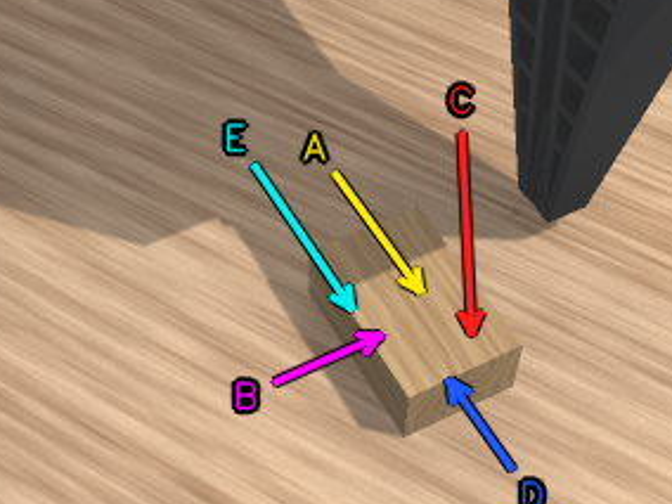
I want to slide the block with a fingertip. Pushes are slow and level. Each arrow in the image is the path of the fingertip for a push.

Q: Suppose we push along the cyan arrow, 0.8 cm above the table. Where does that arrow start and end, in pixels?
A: From (254, 165) to (351, 307)

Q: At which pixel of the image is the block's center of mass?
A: (410, 318)

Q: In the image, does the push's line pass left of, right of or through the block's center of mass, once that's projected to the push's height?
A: Left of it

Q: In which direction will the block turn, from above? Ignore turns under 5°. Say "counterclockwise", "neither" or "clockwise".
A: counterclockwise
